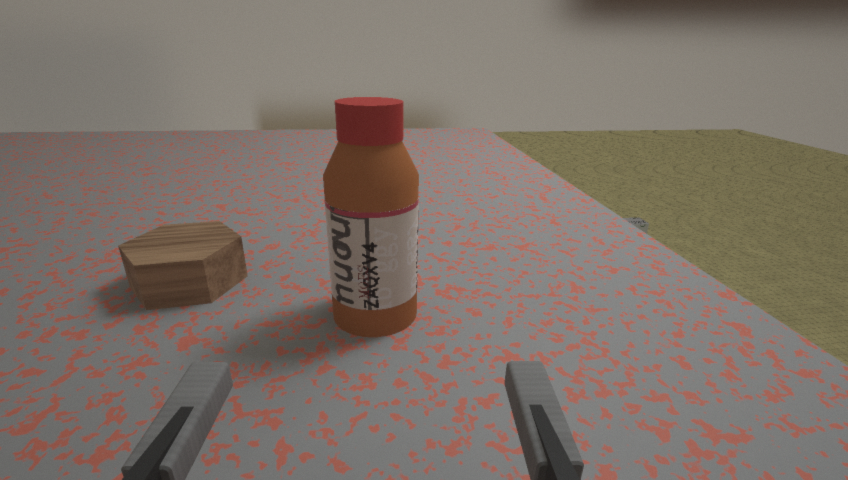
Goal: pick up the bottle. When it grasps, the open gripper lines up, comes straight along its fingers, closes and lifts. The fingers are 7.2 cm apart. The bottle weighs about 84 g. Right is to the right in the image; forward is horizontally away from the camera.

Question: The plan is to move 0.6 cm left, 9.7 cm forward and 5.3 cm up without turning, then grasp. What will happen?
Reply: It's held firmly, and lifts cleanly.

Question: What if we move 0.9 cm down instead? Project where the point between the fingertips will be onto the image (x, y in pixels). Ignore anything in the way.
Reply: (370, 400)

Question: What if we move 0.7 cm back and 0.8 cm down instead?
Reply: (367, 415)

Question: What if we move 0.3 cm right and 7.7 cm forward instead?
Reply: (396, 248)

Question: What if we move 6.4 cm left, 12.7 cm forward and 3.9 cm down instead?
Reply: (281, 272)
